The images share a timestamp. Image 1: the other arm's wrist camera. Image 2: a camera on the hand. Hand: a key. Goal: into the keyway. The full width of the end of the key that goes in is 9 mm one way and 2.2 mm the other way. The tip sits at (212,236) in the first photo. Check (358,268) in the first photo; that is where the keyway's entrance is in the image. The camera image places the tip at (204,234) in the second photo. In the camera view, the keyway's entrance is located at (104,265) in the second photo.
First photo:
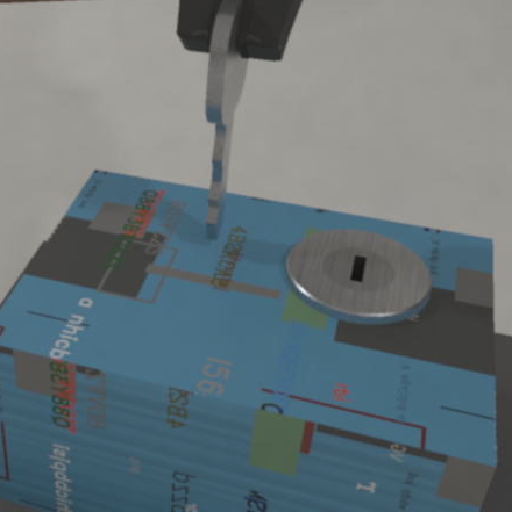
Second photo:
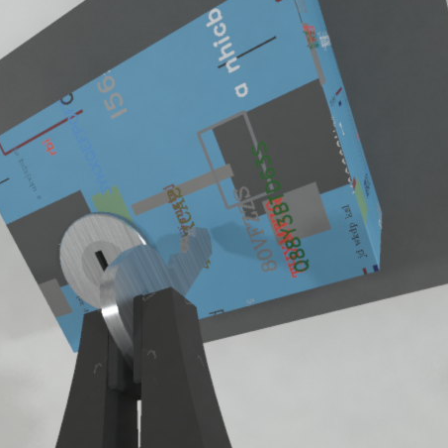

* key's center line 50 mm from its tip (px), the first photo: (233,21)
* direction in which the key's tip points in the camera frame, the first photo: [0.00, 0.84, 0.54]
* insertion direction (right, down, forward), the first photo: [0.02, 0.81, 0.58]
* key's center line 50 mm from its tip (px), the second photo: (136,331)
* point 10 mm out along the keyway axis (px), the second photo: (89,278)
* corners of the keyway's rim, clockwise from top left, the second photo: (94,252), (101,249), (115,278), (108,281)
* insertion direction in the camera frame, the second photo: [0.37, -0.46, 0.80]
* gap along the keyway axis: 0.2 mm
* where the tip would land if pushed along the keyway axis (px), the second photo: (204,233)
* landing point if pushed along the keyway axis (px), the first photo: (212,237)

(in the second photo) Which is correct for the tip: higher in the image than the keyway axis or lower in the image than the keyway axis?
higher

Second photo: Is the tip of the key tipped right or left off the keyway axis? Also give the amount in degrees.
left, 1 degree

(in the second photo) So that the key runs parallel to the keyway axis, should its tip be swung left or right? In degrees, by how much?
right, 1 degree

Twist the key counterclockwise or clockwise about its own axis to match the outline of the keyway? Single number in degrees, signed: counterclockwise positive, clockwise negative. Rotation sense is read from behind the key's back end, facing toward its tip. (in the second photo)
0

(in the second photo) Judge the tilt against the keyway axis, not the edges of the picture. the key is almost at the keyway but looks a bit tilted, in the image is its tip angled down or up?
its tip is angled up.

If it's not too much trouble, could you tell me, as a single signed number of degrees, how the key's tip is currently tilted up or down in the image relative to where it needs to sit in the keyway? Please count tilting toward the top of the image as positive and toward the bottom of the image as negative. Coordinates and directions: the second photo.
+3°
